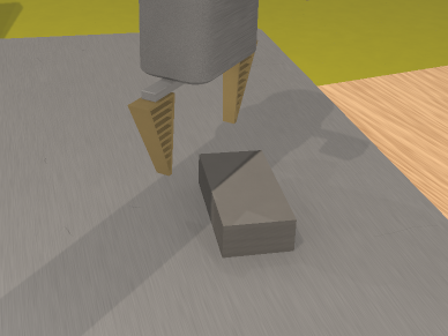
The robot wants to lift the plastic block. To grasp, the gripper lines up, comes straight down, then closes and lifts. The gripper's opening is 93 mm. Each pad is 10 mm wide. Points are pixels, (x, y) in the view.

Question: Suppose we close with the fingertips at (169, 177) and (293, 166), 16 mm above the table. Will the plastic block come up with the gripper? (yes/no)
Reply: yes
